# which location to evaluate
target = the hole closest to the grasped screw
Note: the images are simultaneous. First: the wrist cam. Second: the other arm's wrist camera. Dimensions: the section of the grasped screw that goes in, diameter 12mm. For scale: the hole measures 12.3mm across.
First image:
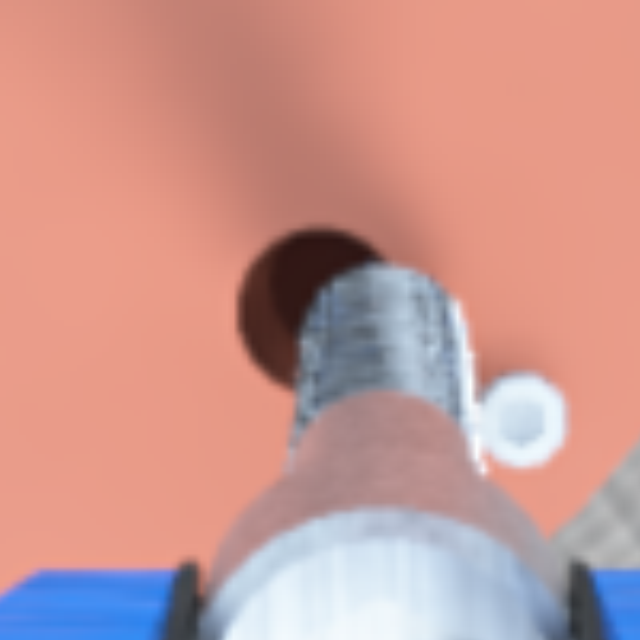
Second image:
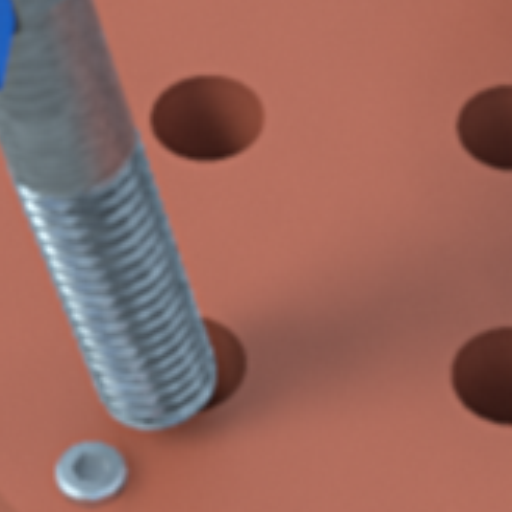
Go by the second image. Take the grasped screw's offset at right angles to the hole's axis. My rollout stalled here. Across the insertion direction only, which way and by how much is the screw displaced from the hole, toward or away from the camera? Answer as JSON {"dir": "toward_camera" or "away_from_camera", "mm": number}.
{"dir": "toward_camera", "mm": 4}
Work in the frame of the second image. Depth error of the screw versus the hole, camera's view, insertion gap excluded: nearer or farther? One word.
nearer
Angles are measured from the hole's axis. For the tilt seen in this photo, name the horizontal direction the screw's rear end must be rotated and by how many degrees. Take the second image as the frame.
Right, 10°
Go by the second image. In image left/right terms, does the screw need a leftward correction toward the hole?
No
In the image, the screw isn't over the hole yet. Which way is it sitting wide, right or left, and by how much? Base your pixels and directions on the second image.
Left, 3 mm
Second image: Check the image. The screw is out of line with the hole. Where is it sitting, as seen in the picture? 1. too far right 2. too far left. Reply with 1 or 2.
2
